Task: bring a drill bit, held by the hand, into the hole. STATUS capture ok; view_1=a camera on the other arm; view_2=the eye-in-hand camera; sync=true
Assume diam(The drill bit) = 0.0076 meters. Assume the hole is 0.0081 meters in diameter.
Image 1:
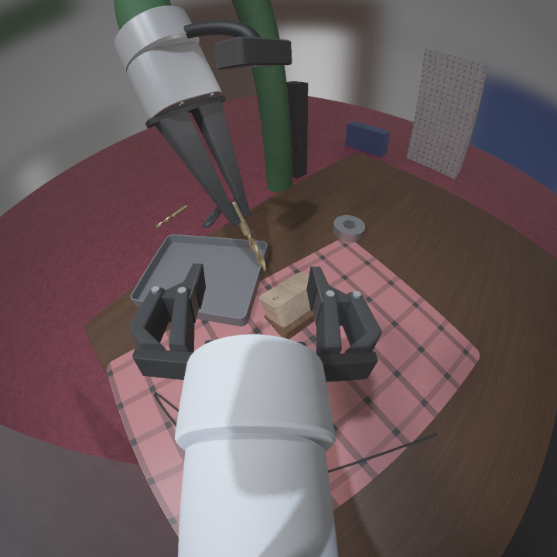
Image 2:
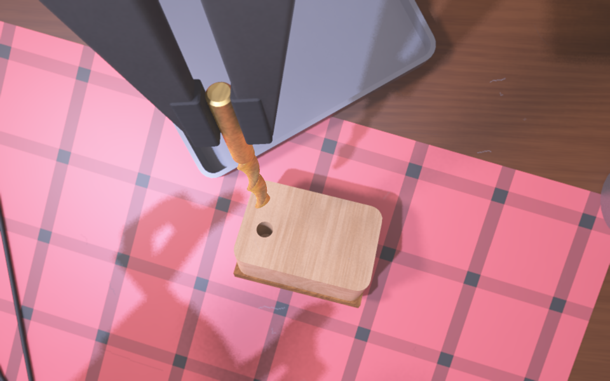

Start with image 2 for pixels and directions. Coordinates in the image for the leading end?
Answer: (262, 202)
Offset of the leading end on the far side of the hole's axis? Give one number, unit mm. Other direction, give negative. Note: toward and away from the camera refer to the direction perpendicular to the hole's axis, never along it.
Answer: 0
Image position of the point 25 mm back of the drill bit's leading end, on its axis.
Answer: (252, 177)
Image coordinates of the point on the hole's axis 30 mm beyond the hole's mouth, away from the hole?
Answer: (262, 207)
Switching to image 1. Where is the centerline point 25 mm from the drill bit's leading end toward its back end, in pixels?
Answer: (255, 249)
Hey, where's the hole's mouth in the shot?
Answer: (275, 298)
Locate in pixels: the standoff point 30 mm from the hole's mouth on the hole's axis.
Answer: (267, 275)
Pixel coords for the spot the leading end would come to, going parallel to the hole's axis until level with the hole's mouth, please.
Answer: (276, 298)
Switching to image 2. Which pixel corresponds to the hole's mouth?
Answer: (264, 229)
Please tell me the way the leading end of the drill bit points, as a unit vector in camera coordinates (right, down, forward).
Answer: [0.06, 0.38, 0.92]
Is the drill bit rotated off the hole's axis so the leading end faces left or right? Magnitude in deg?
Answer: 6 degrees right
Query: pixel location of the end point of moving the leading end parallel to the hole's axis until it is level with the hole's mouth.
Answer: (265, 230)
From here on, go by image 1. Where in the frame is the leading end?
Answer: (265, 269)
